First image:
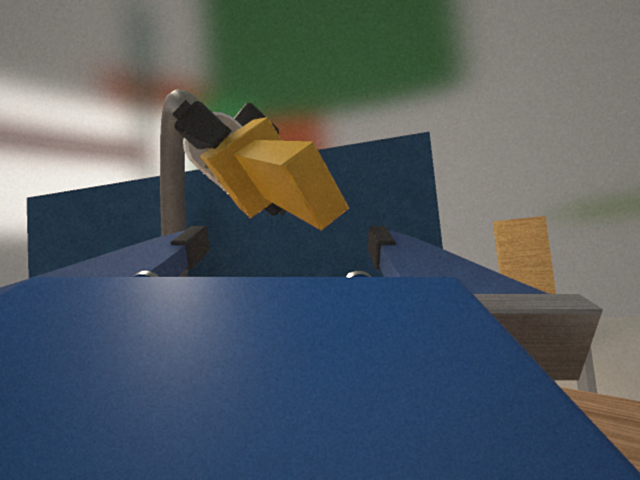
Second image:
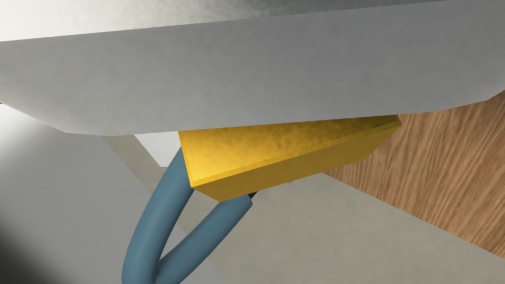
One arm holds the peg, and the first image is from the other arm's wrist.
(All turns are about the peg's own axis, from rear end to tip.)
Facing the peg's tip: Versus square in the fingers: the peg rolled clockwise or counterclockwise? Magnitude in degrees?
Clockwise, 12 degrees

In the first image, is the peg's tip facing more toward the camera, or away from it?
Toward

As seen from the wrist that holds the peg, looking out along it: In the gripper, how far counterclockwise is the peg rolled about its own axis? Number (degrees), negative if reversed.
12
